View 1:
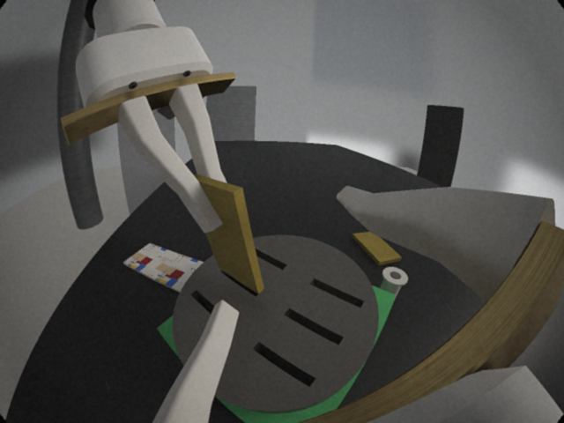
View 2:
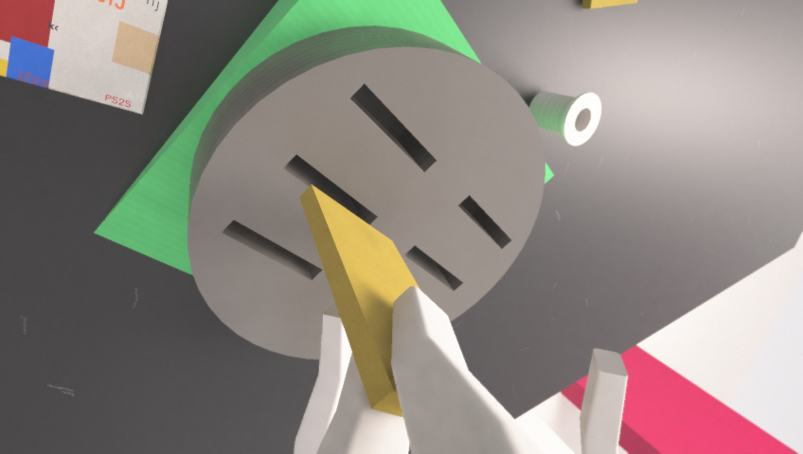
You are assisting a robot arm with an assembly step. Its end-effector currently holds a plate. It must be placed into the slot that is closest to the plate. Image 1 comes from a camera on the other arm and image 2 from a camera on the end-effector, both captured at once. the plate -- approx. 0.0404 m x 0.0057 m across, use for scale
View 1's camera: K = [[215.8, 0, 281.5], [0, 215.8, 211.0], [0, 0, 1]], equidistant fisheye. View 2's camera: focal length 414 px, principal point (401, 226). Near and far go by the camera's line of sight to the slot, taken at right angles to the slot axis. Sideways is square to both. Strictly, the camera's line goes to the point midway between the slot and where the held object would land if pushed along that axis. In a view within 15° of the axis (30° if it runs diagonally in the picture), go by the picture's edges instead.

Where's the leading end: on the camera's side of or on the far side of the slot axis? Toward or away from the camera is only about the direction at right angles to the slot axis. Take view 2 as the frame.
far side
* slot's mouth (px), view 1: (239, 280)
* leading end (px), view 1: (240, 277)
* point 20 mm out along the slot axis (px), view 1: (232, 263)
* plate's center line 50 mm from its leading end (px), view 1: (222, 221)
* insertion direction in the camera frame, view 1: [0.08, 0.83, 0.55]
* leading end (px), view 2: (349, 220)
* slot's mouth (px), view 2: (334, 194)
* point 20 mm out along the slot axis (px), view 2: (349, 226)
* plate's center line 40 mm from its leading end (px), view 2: (388, 301)
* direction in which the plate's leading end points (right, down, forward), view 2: [-0.36, -0.57, 0.74]
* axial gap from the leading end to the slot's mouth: 9.4 mm
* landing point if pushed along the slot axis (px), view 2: (342, 206)
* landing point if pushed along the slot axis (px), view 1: (242, 285)
